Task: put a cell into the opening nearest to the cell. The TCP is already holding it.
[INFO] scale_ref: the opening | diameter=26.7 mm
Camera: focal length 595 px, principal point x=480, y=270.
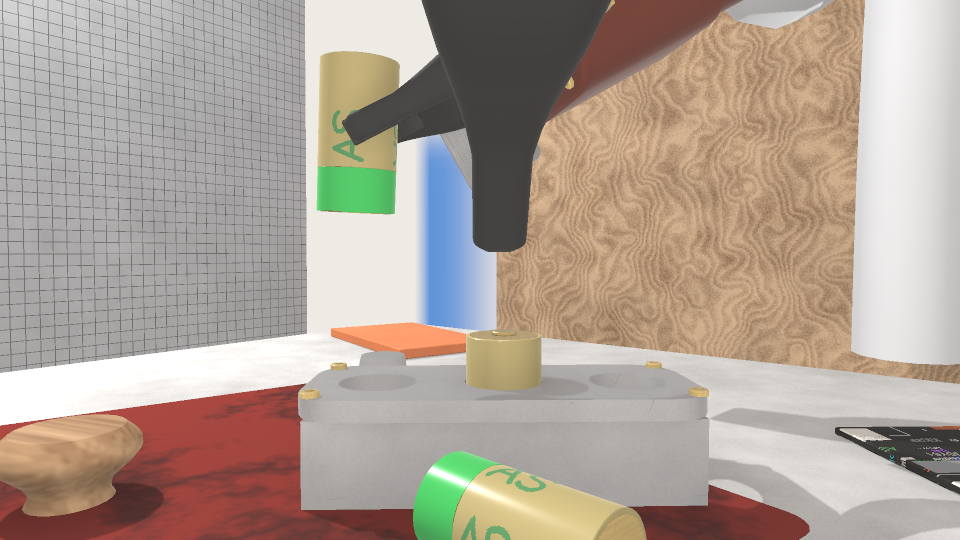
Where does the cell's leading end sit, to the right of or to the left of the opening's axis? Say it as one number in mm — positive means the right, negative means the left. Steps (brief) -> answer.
Leading end at x=356, y=212, opening at x=378, y=381
Gap along the axis ≈ 57.8 mm
Pushed straight in, it lands at x=356, y=382
Its miss has a component of 21.4 px to the left
Scale that way ≈ 2.97 px/mm
Offset = 21.4 / 2.97 = 7.2 mm
So: -7.2

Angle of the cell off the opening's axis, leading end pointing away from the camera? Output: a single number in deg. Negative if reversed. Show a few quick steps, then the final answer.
If it were straight, the cell would be seen about 93° from end-on
It's seen about 90° from end-on
Its rear end leans 93 - 90 = 3° nearer to the camera, so its leading end points further from the camera
So: 3

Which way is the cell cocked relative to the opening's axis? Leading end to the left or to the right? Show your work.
Leading end at x=356, y=212
50 mm back along its center line: x=360, y=61
If it were straight, that would be at x=355, y=63
The difference has a component of 5.0 px to the right
At about 3.07 px/mm, that's 5.0 / 3.07 = 1.6 mm
Its rear end leans asin(1.6 / 50) = 2° that way, so its leading end points to the left
So: left

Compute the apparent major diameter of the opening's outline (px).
79 px

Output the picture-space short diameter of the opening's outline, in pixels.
17 px

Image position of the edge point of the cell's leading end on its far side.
x=356, y=212

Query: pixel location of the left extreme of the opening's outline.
x=338, y=383

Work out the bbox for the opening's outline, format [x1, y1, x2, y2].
[338, 373, 417, 391]

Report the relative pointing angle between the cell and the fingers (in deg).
59°

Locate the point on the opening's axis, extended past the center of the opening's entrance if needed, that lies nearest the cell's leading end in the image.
x=377, y=213
